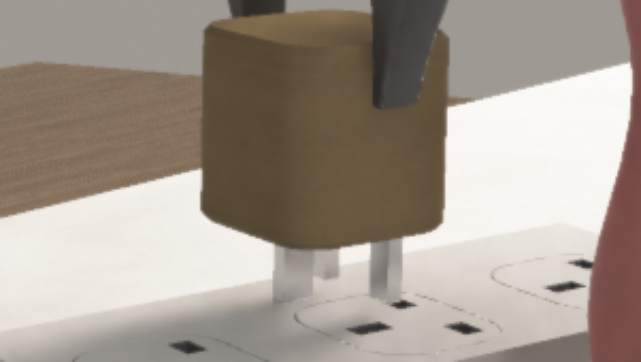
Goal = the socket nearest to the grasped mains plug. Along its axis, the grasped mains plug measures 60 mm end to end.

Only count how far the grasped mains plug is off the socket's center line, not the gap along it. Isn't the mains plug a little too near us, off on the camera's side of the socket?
No

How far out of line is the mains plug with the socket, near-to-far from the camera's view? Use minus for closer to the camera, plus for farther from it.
+8.3 mm

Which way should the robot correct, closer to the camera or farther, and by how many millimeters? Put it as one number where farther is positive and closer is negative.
-8.3 mm

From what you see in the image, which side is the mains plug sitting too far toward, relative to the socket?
The left
